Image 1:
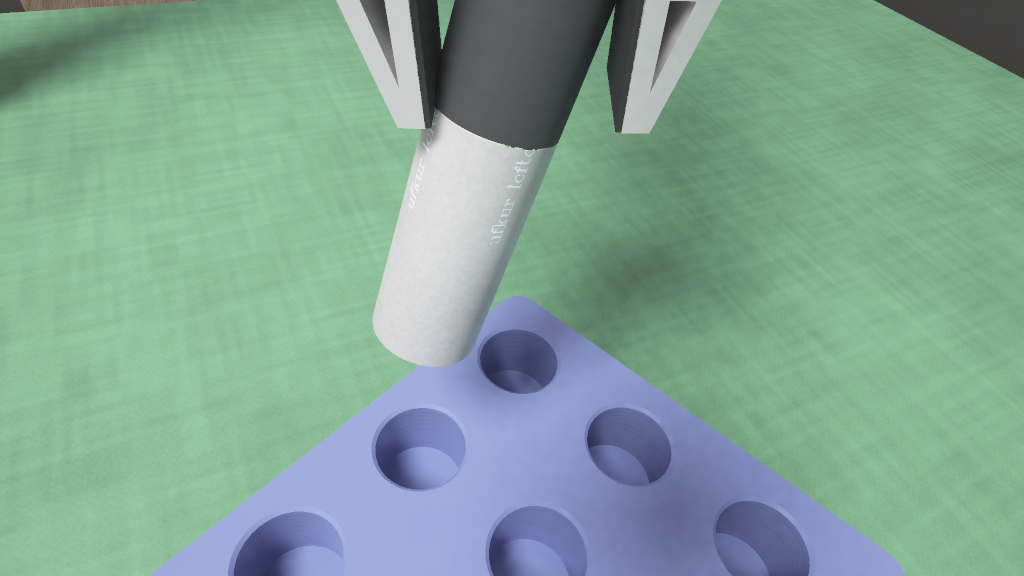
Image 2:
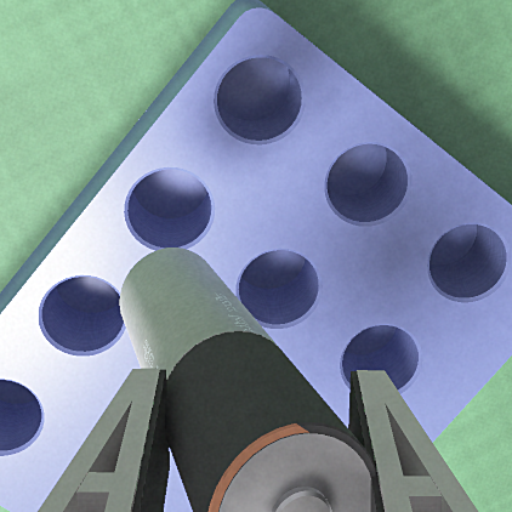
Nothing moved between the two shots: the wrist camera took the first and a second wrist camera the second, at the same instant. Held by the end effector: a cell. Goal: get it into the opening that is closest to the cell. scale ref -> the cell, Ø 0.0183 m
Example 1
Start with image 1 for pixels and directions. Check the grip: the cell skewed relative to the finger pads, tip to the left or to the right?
left
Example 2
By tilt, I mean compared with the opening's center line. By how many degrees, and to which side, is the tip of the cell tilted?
13° to the left
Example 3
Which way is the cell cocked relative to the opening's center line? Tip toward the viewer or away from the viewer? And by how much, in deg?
toward, 7 degrees
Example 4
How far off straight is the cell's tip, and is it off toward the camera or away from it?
7°, toward the camera
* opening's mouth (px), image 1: (421, 444)
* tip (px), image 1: (424, 328)
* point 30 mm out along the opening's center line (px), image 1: (421, 366)
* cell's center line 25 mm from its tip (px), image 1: (464, 211)
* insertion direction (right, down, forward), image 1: [-0.11, 0.68, 0.72]
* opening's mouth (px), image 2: (169, 210)
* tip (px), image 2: (169, 296)
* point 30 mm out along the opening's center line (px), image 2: (167, 267)
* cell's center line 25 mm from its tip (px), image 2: (201, 351)
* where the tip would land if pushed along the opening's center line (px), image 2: (172, 210)
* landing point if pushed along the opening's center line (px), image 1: (423, 445)
